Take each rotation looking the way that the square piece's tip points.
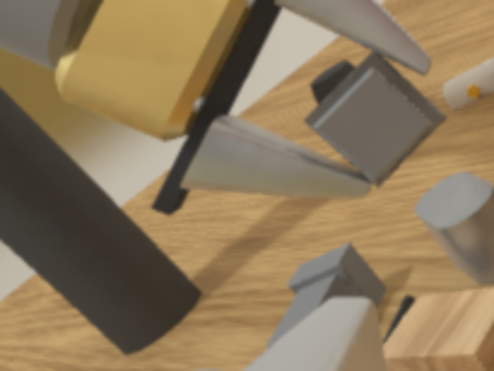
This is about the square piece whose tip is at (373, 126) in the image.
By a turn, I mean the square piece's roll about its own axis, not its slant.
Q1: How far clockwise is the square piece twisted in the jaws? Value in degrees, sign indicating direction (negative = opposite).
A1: -18

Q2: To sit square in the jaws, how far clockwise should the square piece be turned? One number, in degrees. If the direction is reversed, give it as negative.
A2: 18

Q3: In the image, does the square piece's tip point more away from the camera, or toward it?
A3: toward
